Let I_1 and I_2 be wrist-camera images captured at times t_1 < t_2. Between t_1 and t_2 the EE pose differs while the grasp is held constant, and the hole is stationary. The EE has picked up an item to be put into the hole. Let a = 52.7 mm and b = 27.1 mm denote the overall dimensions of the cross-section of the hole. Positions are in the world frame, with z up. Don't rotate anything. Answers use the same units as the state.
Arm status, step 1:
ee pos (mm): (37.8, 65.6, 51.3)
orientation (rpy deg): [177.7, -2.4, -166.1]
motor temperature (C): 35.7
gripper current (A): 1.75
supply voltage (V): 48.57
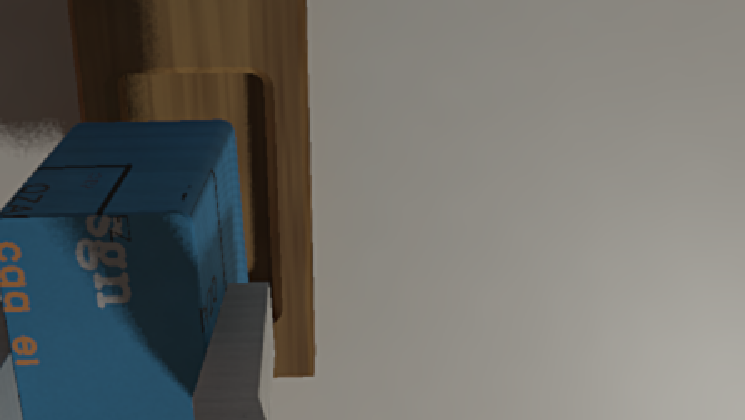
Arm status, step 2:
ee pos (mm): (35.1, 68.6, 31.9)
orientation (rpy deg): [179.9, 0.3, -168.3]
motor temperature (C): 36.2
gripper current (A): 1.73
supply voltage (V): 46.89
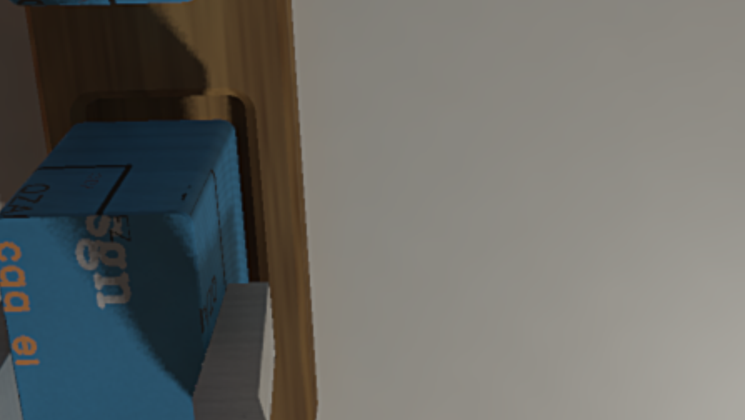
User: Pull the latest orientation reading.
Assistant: [179.9, 0.3, -168.3]
